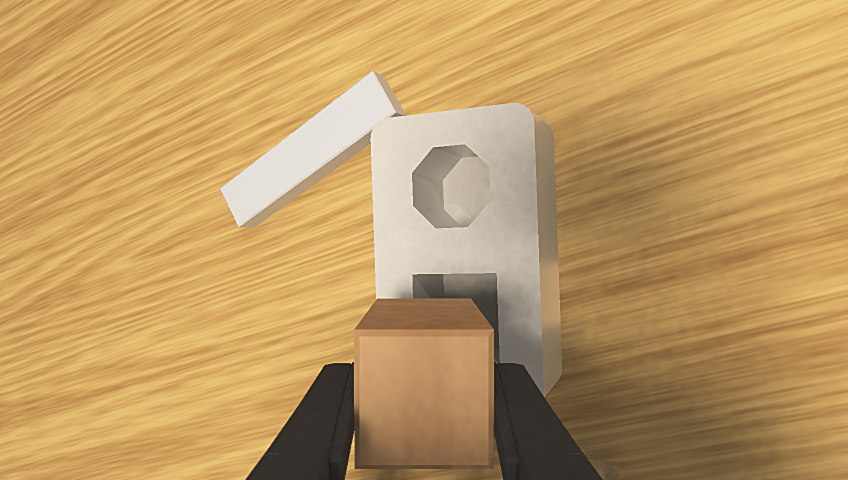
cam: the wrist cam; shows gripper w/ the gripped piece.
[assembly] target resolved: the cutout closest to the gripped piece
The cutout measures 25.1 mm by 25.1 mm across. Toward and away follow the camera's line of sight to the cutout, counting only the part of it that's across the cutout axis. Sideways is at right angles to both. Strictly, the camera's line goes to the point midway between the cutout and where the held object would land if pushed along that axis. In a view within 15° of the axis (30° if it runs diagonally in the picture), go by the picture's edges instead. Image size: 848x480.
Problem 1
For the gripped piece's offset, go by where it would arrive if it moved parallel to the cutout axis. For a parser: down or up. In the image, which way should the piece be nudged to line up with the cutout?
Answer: up
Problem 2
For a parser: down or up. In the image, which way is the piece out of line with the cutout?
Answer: down
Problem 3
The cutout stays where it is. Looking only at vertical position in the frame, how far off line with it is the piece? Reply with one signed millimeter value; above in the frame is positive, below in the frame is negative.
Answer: -3.4 mm
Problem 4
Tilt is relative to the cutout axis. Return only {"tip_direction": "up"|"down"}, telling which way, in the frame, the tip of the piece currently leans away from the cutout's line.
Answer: {"tip_direction": "up"}
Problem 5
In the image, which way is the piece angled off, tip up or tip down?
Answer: Tip up
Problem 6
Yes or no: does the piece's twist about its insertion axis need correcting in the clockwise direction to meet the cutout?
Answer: No
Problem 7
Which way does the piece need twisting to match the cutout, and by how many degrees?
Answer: Counterclockwise, 2°
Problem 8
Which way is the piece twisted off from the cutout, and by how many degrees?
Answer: Clockwise, 2°
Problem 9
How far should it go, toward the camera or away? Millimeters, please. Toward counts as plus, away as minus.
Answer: +6.2 mm
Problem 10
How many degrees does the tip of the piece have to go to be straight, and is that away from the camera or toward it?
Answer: 20°, toward the camera
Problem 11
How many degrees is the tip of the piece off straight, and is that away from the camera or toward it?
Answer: 20°, away from the camera
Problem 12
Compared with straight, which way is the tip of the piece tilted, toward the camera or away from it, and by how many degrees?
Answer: Away from the camera, 20°
